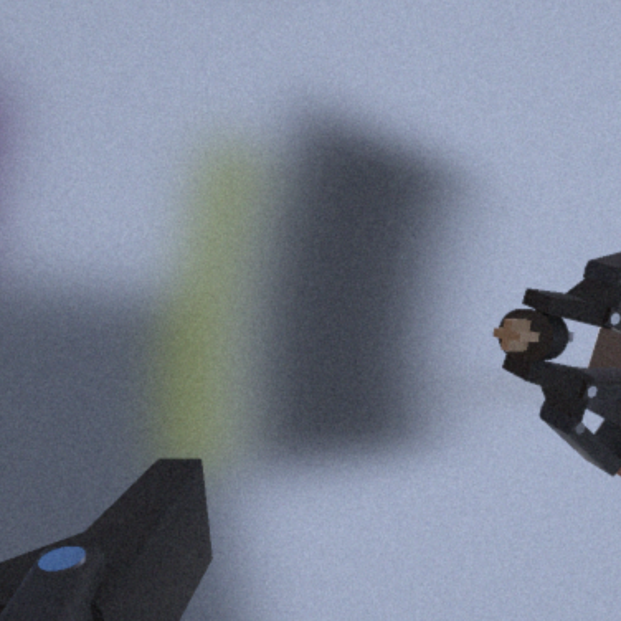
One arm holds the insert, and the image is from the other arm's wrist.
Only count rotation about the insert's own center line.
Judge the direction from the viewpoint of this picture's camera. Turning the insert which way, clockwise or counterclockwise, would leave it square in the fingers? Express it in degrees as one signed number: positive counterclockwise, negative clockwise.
-9.4

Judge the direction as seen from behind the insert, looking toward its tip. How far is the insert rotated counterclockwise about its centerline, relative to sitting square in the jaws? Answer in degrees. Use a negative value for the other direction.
-9.4

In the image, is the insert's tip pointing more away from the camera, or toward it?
toward
